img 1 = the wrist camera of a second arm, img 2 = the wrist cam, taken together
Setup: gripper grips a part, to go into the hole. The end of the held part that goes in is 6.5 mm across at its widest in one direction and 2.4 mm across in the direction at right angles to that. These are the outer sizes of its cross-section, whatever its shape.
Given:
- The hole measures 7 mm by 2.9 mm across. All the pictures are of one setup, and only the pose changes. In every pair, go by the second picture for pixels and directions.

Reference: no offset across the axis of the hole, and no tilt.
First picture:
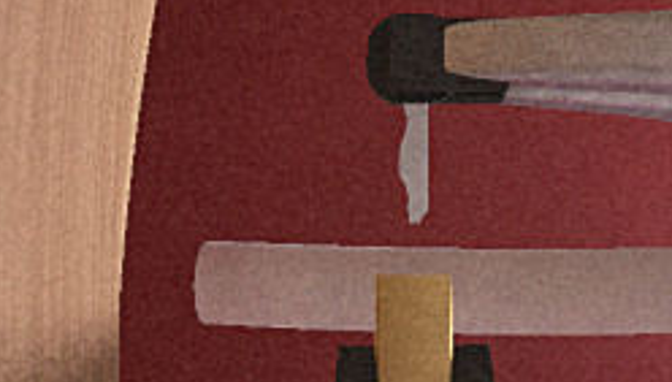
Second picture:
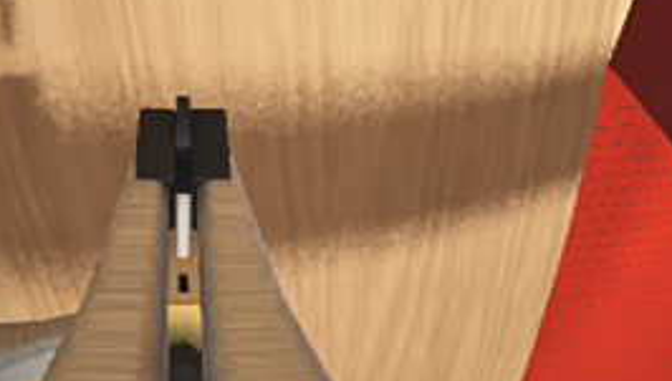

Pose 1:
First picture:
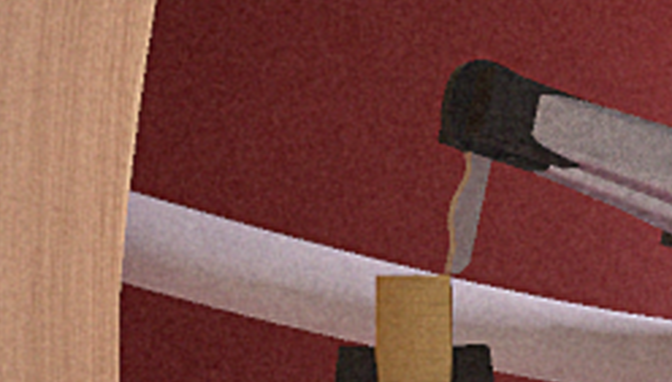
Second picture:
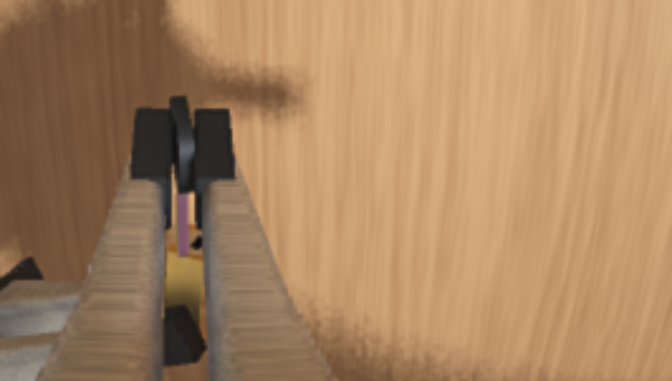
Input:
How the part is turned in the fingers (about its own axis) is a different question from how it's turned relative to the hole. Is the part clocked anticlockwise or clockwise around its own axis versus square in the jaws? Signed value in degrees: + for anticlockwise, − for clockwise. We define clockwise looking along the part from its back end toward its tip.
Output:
7
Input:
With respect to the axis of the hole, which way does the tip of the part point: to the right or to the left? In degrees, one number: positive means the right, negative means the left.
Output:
4
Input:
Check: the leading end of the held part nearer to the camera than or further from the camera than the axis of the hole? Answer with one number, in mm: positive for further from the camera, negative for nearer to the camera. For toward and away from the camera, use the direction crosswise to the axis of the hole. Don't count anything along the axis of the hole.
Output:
-7.3
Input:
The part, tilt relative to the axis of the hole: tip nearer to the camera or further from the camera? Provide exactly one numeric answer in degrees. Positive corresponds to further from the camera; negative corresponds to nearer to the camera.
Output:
12
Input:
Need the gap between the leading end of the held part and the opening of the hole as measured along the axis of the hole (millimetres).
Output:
0.5
